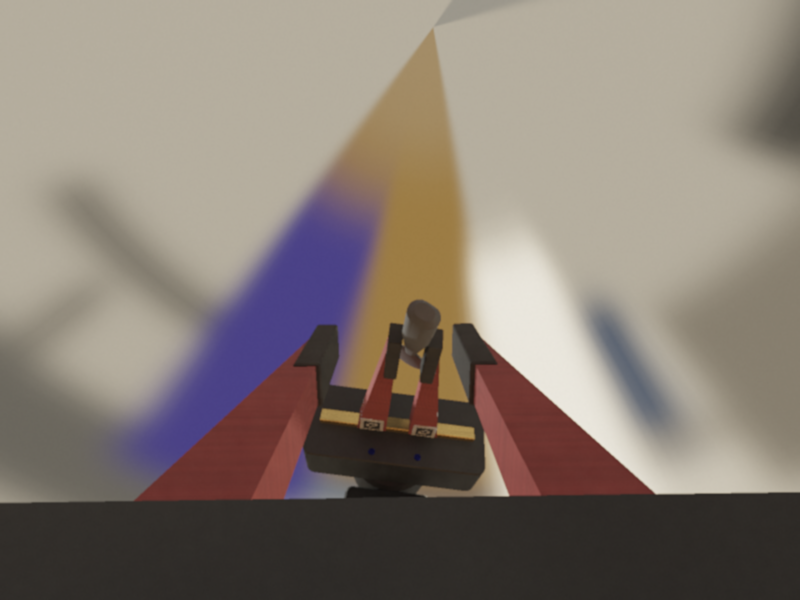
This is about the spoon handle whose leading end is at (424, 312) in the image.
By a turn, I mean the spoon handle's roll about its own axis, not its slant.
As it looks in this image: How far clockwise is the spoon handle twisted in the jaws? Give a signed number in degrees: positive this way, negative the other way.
27
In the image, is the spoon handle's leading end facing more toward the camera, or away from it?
Toward
